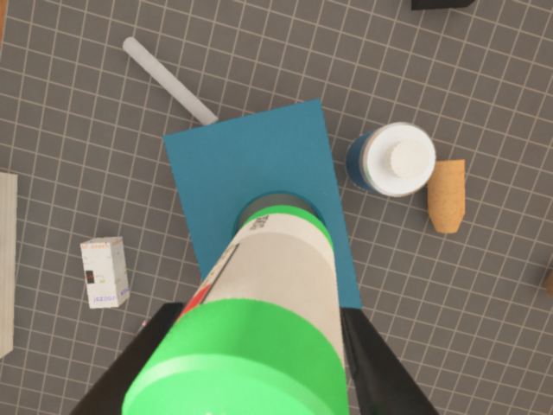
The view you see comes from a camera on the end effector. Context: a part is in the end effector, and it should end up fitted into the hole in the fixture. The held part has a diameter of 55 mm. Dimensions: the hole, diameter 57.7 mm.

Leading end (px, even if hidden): x=284, y=250
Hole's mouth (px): x=279, y=238
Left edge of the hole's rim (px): x=234, y=238
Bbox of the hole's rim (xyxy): [235, 194, 324, 281]
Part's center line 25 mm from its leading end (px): x=278, y=272
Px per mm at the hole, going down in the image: 1.5
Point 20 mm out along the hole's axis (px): x=281, y=247
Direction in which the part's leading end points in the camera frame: [0.16, -0.30, 0.94]
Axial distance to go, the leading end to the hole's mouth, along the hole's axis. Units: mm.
Can't tell exactly when looking along the axis: about 4 to 23 mm. A side view would help.
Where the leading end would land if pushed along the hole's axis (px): x=282, y=241
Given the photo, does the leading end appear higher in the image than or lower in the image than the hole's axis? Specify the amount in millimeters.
Lower, 1.9 mm
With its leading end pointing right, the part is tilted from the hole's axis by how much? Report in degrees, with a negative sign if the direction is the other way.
+10
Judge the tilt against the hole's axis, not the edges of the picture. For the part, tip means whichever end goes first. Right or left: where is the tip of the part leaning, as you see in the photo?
right
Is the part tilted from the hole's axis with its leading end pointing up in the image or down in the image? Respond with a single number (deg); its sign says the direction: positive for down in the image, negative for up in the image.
-10
